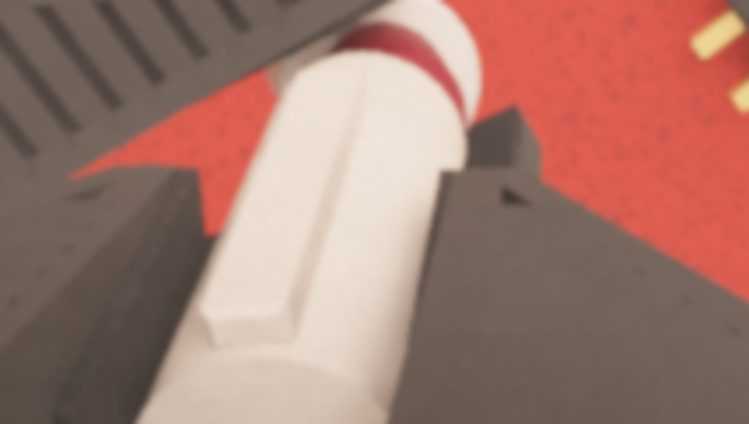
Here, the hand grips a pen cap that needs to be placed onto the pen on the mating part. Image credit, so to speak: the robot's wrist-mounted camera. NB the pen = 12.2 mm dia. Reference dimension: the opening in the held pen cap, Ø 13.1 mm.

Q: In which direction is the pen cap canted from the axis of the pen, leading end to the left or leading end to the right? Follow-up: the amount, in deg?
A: right, 16.9°
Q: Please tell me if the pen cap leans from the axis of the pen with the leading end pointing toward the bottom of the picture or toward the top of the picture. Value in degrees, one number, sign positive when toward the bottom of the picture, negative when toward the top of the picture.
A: -7.5
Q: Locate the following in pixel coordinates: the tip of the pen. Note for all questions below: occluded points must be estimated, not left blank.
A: [421, 136]
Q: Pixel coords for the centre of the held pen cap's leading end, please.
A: [368, 143]
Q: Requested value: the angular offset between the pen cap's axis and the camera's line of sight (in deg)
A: 25.0°
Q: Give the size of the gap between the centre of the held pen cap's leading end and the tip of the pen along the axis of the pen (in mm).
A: 3.2 mm
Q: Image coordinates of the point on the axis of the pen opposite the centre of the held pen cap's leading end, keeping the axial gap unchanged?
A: [429, 147]
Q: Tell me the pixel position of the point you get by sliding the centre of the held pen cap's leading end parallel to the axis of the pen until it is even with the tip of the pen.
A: [361, 132]
